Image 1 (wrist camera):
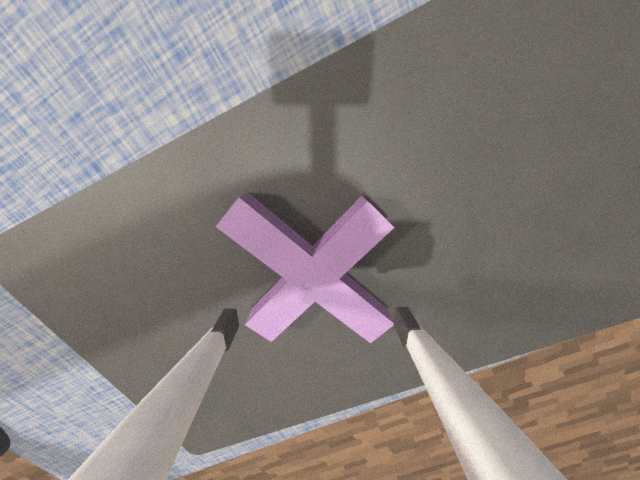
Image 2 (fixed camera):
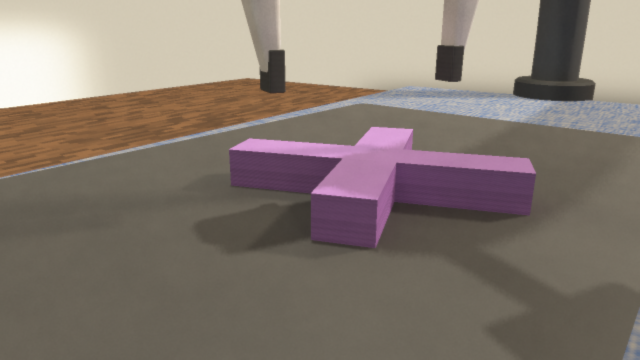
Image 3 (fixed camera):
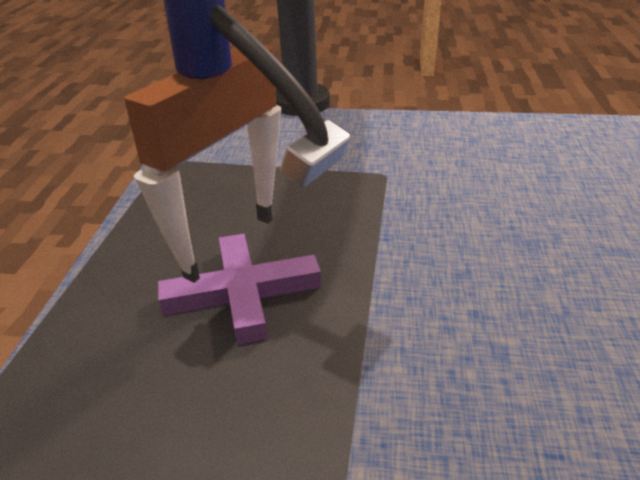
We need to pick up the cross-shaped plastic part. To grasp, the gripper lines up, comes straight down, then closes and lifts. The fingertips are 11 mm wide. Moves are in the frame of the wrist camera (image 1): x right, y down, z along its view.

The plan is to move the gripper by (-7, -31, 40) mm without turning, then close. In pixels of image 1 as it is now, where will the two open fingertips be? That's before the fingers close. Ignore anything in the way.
(247, 259) and (368, 258)

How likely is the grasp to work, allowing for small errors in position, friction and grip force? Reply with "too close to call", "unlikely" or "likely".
likely
